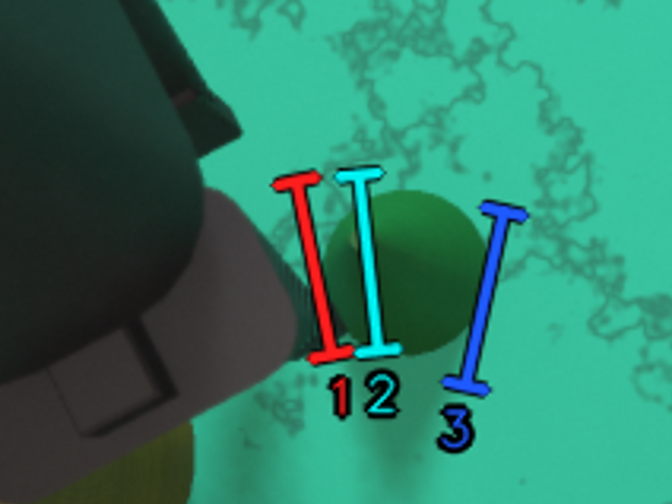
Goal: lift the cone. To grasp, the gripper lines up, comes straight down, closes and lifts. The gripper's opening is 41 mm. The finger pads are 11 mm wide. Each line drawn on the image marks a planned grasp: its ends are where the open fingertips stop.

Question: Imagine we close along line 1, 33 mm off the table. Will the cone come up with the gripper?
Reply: No.
